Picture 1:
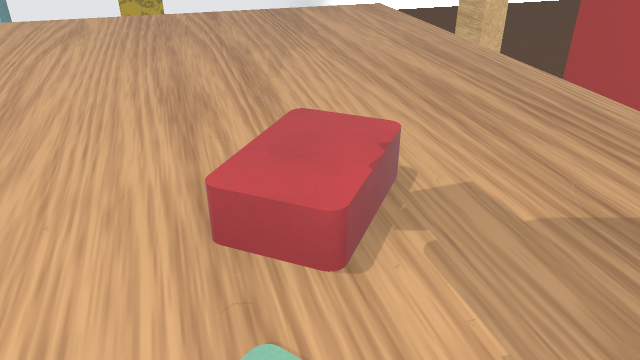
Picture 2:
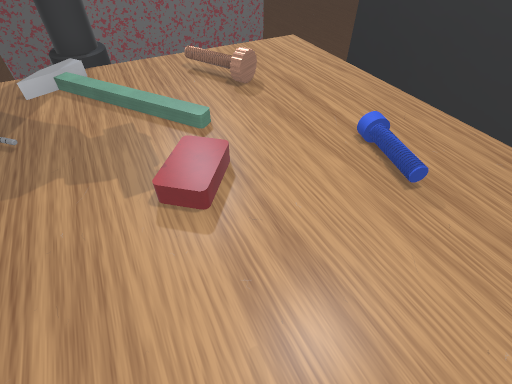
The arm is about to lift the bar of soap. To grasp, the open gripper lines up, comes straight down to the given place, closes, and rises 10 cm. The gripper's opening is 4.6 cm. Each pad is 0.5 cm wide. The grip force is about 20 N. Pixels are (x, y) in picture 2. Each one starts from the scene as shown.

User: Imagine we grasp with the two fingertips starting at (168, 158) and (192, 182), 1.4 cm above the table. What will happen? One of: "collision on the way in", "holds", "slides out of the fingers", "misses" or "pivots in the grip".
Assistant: collision on the way in

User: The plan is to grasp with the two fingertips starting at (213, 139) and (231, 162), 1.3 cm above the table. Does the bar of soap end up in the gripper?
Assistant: No.
